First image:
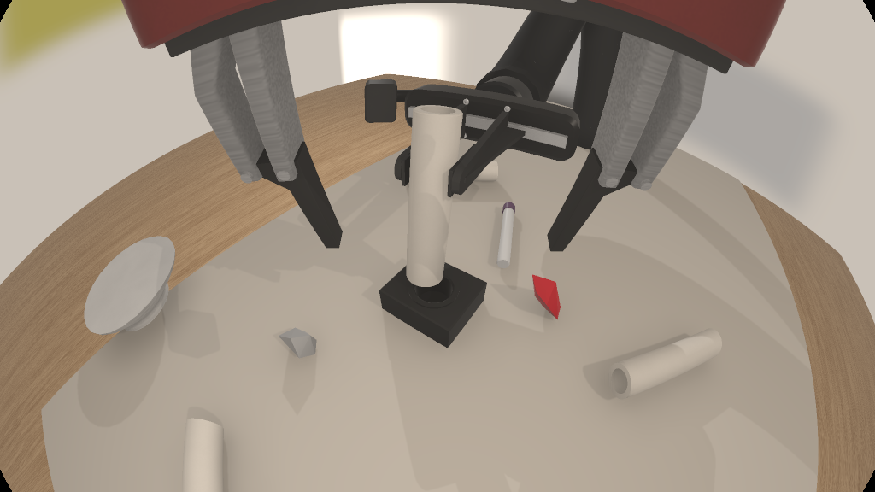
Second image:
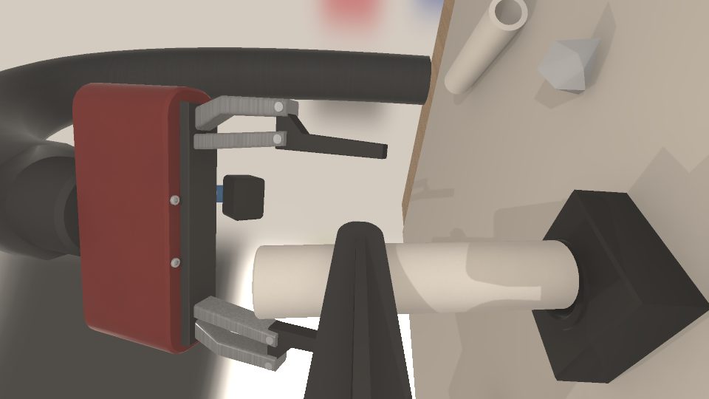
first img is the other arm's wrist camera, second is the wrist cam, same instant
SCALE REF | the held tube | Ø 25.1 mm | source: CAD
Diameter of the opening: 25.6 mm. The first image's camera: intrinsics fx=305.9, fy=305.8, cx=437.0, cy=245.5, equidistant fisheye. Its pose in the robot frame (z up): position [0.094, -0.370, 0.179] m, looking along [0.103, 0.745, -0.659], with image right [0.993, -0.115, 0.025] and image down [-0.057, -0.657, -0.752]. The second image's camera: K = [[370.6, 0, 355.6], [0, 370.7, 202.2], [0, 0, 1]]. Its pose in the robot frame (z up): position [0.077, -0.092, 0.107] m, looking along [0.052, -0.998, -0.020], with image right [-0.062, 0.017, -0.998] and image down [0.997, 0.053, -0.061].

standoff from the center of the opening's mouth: 5 mm
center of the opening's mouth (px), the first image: (433, 287)
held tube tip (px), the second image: (556, 273)
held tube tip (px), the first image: (424, 274)
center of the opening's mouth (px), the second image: (556, 283)
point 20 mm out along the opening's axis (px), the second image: (506, 280)
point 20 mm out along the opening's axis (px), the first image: (434, 266)
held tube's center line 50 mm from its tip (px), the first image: (429, 210)
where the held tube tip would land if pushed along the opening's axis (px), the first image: (424, 279)
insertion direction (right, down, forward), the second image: [1.00, 0.06, 0.02]
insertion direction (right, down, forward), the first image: [-0.03, 0.75, 0.66]
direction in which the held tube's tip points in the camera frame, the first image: [-0.08, 0.80, 0.60]
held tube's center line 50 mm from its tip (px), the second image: (425, 277)
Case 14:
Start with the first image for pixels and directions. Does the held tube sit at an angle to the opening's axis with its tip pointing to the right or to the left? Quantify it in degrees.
left, 3 degrees
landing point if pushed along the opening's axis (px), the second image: (569, 274)
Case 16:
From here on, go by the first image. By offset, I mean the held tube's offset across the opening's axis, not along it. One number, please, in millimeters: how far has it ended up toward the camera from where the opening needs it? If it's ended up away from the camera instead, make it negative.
-7 mm
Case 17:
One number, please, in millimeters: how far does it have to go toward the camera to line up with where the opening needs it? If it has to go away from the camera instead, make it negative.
+7 mm
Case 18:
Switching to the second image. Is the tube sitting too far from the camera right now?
No
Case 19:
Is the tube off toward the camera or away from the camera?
toward the camera
